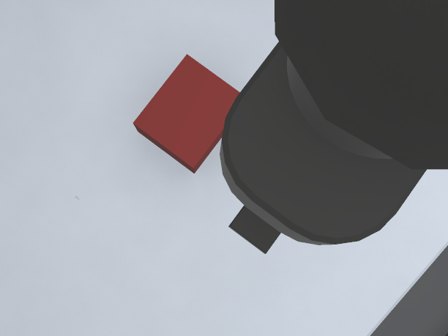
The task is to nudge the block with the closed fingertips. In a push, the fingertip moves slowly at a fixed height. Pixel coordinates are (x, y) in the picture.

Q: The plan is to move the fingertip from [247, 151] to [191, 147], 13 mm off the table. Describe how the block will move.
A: It slides, and turns clockwise by about 15° (seen from above).
